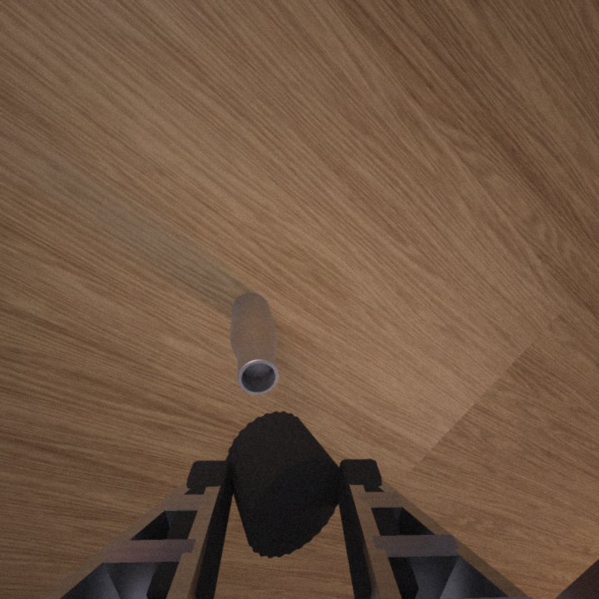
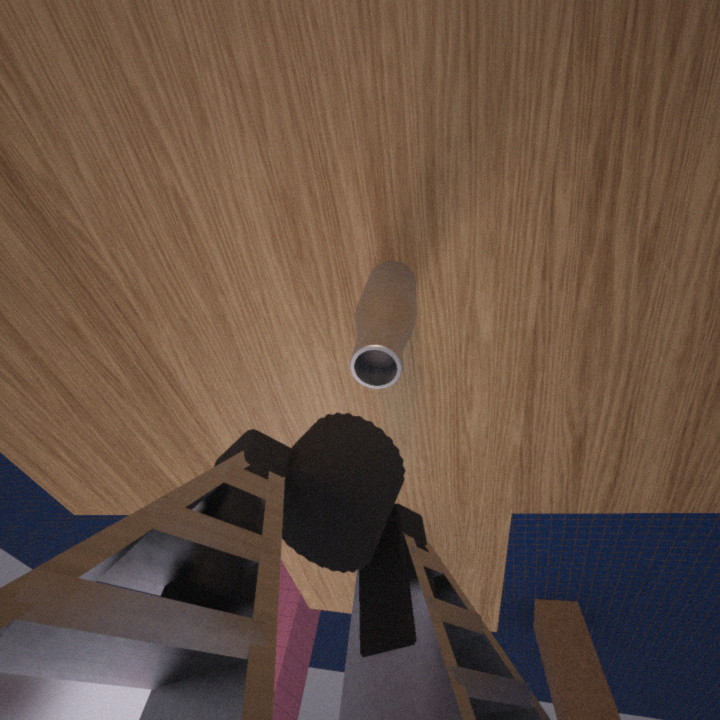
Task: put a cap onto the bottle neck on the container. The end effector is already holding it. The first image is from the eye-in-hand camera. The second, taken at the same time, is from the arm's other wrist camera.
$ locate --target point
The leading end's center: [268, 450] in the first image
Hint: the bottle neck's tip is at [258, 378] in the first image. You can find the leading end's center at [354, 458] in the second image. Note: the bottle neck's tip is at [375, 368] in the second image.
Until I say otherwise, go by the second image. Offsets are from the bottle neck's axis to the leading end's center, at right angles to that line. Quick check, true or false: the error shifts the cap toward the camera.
False
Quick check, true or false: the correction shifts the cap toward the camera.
True
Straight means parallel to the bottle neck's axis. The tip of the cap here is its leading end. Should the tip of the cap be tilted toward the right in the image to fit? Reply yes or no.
no
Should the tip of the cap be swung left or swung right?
It should be swung left.
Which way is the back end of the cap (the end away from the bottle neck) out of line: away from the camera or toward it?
Toward it
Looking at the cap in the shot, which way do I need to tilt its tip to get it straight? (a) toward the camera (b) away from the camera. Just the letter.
a
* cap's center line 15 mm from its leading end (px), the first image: [292, 494]
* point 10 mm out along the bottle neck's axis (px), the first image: [260, 393]
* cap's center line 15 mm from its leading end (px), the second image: [320, 508]
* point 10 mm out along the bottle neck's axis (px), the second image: [371, 386]
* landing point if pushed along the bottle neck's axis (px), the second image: [372, 369]
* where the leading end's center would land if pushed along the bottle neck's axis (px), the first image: [259, 375]
